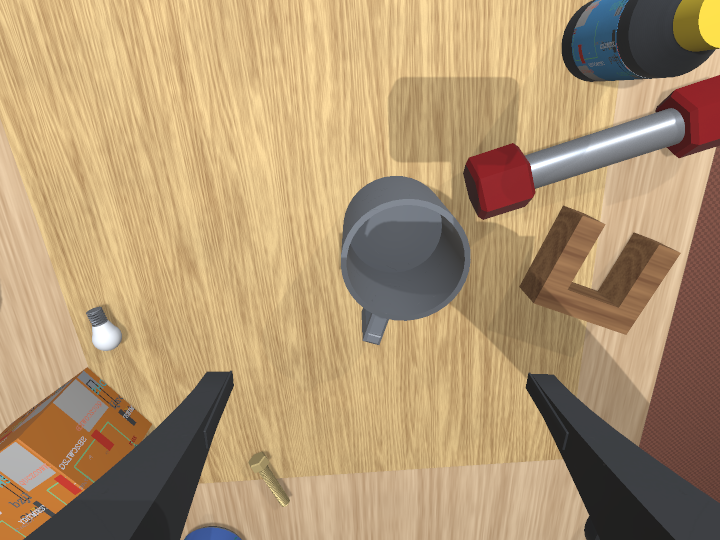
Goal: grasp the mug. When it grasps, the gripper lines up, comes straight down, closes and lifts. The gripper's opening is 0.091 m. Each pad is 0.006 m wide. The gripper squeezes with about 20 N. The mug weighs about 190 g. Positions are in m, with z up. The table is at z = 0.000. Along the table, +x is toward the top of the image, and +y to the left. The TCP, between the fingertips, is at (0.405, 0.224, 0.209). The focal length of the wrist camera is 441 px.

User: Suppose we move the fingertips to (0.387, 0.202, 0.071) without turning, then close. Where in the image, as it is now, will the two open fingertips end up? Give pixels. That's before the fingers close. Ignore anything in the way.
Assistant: (329, 268) and (476, 270)

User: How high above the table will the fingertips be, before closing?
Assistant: 0.071 m

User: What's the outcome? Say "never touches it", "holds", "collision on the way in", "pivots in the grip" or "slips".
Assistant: holds

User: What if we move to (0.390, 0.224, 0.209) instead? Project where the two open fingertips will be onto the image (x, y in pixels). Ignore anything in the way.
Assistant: (238, 418) and (520, 419)

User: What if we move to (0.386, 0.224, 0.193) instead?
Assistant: (250, 393) and (502, 395)

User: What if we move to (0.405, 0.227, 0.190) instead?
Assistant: (239, 344) and (498, 347)
